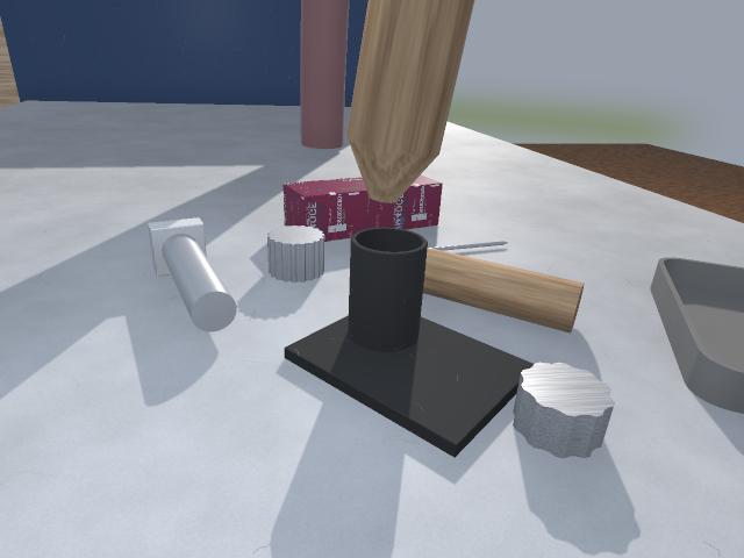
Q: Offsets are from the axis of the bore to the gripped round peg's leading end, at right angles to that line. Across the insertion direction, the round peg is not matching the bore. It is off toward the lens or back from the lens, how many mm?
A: Toward the lens, 58.2 mm.
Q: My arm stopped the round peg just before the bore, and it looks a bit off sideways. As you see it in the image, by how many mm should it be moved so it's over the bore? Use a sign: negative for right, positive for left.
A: -3.0 mm
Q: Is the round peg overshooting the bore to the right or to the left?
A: left
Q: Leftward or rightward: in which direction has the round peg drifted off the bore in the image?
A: Leftward
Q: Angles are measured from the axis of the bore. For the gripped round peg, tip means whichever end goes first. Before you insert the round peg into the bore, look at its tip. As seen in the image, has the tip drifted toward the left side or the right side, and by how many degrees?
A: The left side, 8 degrees
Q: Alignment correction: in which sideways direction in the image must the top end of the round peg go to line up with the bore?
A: Left
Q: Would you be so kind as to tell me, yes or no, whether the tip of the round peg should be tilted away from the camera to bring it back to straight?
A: Yes
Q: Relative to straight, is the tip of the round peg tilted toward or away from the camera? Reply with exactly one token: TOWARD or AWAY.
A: TOWARD
